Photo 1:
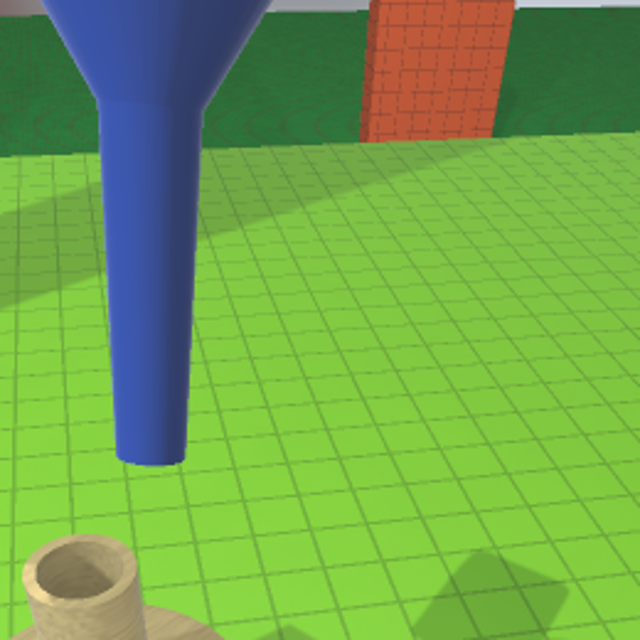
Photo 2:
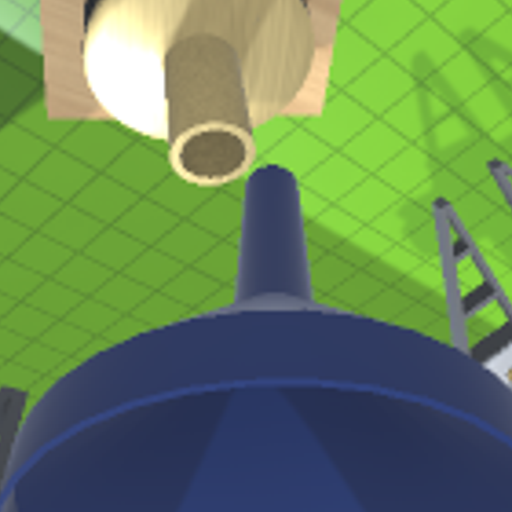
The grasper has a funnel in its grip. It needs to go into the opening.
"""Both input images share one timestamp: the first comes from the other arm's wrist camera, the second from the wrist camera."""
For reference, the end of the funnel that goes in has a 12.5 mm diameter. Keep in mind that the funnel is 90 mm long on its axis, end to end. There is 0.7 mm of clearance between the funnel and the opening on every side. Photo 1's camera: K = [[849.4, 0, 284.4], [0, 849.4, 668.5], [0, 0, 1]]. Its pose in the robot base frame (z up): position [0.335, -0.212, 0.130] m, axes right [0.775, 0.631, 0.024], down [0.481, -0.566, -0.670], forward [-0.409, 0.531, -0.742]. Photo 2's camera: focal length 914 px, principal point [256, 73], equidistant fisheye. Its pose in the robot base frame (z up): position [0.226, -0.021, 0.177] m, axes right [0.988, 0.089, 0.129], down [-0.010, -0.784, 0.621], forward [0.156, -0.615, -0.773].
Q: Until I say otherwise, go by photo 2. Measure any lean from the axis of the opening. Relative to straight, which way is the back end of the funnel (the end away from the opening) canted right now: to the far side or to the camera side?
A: Camera side
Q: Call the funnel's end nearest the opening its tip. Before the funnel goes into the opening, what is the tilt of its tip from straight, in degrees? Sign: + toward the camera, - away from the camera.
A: -18°
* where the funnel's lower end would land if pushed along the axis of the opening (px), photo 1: [162, 561]
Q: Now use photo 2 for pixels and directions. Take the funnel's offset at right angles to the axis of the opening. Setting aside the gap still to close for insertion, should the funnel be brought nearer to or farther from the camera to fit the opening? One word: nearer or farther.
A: farther
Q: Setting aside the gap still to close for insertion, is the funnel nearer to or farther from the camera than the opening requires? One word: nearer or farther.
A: nearer
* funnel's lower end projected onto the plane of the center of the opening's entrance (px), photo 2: [257, 118]
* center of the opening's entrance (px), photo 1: [80, 569]
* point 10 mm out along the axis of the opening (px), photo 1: [69, 519]
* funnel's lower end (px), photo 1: [151, 456]
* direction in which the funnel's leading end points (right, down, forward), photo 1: [-0.08, 0.87, 0.50]
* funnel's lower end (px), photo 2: [271, 188]
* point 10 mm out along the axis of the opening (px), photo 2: [217, 188]
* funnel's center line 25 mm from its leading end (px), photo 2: [273, 262]
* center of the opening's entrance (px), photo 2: [213, 154]
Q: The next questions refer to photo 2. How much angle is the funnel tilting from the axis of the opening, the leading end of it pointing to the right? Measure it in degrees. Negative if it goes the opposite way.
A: 6
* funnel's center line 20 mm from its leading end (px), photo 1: [151, 306]
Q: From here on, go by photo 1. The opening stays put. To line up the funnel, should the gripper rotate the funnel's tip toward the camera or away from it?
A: Rotate the tip 17° away from the camera.
